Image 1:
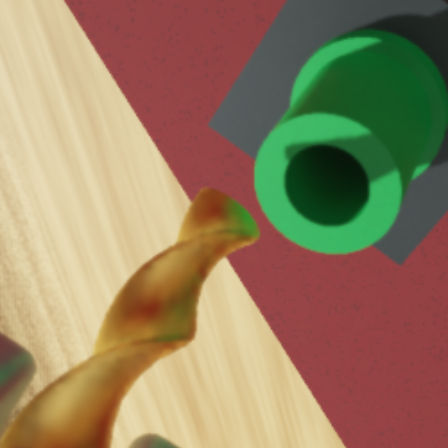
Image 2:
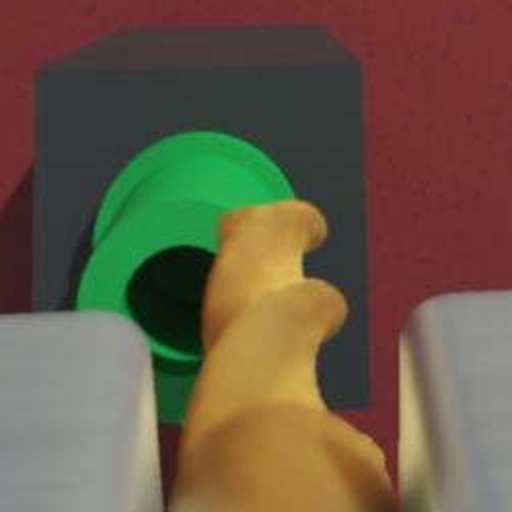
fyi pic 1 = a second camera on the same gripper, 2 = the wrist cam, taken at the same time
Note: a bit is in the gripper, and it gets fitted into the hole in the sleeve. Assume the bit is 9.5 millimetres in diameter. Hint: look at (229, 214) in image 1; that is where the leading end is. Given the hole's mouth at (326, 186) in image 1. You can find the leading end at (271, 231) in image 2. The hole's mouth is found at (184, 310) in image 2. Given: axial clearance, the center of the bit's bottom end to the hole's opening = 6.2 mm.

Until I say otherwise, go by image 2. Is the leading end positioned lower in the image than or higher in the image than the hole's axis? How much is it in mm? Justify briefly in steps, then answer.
Leading end at (271, 231), hole at (184, 310)
Gap along the axis ≈ 6.2 mm
Pushed straight in, it lands at (270, 215)
Its miss has a component of 94.2 px toward the top of the picture
Scale that way ≈ 11.45 px/mm
Offset = 94.2 / 11.45 = 8.2 mm
=> Higher, 8.2 mm
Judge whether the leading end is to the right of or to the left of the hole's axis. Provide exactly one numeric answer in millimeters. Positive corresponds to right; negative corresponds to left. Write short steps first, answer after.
Leading end at (271, 231), hole at (184, 310)
Gap along the axis ≈ 6.2 mm
Pushed straight in, it lands at (270, 215)
Its miss has a component of 85.8 px right
Scale that way ≈ 10.97 px/mm
Offset = 85.8 / 10.97 = 7.8 mm
=> 7.8
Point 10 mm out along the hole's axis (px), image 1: (306, 220)
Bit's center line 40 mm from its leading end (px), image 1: (98, 396)
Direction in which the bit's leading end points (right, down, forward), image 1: [0.22, -0.54, 0.81]
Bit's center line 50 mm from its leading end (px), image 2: (280, 483)
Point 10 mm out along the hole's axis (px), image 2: (176, 346)
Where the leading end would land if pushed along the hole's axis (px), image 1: (244, 194)
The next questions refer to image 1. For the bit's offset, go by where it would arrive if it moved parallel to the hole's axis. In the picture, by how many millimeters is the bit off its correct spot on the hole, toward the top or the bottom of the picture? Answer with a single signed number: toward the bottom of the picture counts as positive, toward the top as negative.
+2.2 mm
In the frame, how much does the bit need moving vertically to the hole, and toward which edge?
2.2 mm, toward the top edge
